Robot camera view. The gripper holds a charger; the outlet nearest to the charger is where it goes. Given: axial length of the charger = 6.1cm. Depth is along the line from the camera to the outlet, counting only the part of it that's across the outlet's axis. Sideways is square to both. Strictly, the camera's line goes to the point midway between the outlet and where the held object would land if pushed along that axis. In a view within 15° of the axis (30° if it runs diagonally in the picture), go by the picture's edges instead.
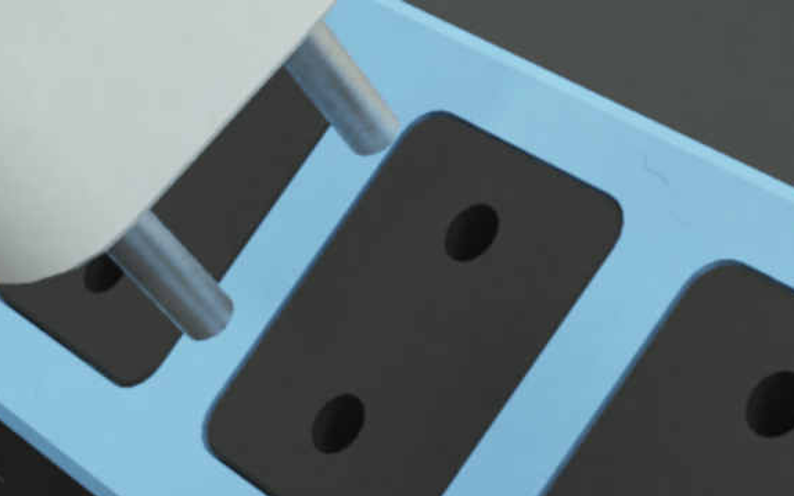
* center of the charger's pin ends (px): (295, 228)
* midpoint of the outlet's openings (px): (405, 328)
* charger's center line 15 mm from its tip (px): (190, 105)
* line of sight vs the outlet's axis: 46.3°
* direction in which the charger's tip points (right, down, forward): [0.41, 0.53, 0.74]
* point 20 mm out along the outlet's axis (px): (253, 210)
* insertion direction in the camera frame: [0.51, 0.42, 0.75]
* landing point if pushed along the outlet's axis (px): (422, 327)
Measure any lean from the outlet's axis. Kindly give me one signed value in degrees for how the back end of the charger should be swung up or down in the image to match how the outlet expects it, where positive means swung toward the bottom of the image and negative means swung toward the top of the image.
+8.9°
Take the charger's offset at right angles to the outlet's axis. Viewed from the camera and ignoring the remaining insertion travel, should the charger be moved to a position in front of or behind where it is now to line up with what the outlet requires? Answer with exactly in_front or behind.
behind
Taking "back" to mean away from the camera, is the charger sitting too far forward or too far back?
too far forward
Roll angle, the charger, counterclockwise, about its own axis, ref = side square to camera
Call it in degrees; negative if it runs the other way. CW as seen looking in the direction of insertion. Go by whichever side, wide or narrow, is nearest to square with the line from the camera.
+12.0
